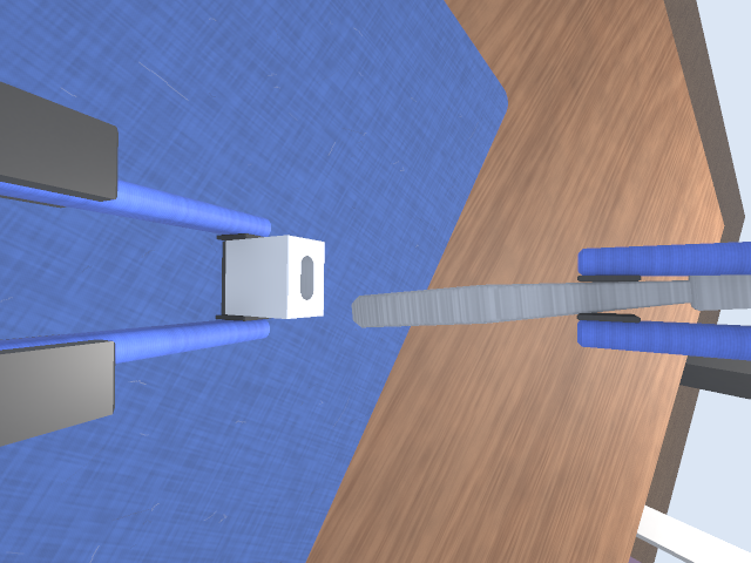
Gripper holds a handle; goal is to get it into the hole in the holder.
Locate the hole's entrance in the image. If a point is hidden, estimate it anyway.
[307, 277]

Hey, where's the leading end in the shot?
[353, 312]

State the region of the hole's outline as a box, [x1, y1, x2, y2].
[300, 255, 313, 299]

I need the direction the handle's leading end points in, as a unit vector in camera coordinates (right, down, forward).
[-0.85, 0.08, 0.52]

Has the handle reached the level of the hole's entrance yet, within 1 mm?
Yes

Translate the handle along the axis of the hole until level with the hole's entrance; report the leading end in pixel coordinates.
[352, 312]

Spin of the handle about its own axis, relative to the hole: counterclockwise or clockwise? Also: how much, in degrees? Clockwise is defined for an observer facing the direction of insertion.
Counterclockwise, 3°

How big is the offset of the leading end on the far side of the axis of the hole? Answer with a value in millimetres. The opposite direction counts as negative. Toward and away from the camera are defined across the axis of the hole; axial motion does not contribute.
31.9

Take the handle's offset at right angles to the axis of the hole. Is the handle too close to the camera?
No.

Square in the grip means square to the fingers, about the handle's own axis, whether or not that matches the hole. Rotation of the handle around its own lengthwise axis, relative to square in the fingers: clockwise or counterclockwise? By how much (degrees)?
Counterclockwise, 3°

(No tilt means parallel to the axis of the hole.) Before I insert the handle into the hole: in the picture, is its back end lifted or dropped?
Lifted

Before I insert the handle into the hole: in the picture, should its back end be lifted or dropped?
Dropped

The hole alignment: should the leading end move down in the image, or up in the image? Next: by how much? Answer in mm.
Up, 14.0 mm

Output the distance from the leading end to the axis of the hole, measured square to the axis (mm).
34.8 mm

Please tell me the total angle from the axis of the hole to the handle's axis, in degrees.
5°
